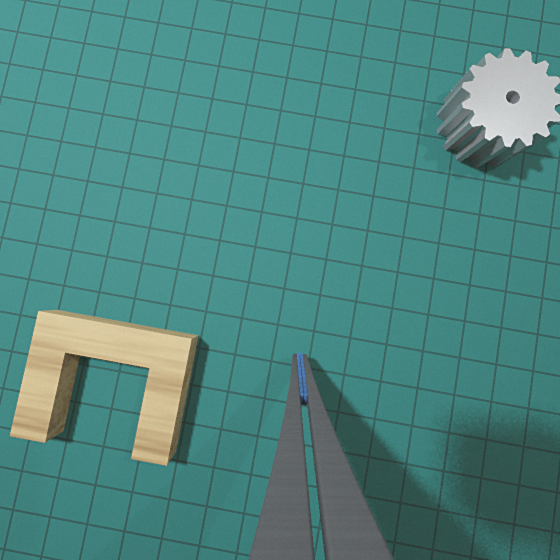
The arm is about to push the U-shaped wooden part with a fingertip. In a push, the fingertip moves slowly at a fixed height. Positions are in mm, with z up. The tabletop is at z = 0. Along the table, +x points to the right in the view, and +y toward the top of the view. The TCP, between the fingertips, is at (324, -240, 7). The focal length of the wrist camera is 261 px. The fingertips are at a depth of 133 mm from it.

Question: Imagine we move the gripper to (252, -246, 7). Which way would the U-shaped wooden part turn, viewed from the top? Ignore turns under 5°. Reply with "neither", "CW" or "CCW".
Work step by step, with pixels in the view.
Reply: The push goes from (299, 357) to (158, 368).
In the view, it goes mostly left.
The center of mass is at (111, 372).
The push's line passes through the center of mass.
Pushing left, through the center of mass, slides it with almost no turn.
Answer: neither

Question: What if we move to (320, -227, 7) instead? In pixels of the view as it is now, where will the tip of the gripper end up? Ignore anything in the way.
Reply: (290, 332)

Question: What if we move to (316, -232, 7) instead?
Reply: (282, 341)

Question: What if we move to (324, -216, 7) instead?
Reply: (299, 310)

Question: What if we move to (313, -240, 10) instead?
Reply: (277, 359)

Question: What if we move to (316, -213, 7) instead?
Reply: (282, 304)
